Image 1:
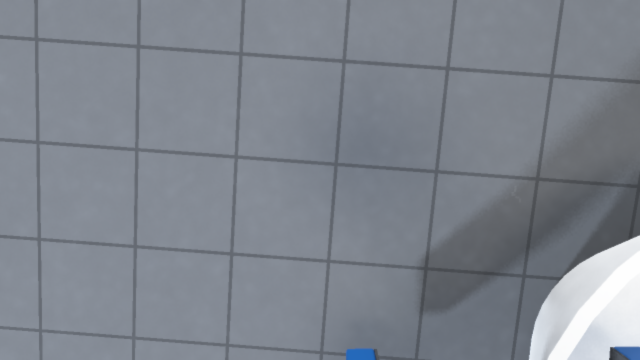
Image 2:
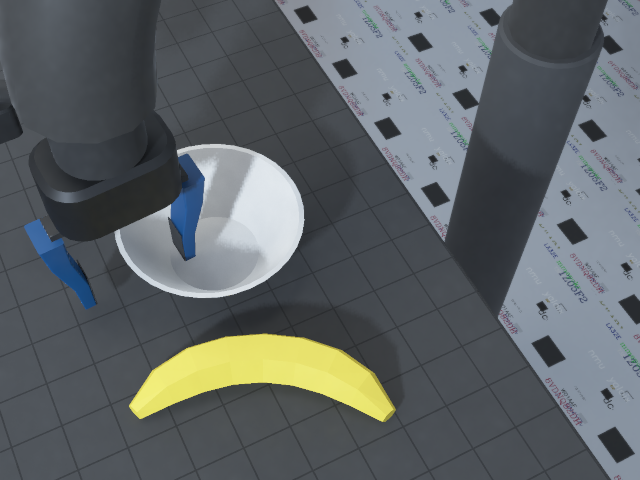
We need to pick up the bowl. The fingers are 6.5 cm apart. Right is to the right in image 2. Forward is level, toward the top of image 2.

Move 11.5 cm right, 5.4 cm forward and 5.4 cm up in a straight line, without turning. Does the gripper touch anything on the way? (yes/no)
yes
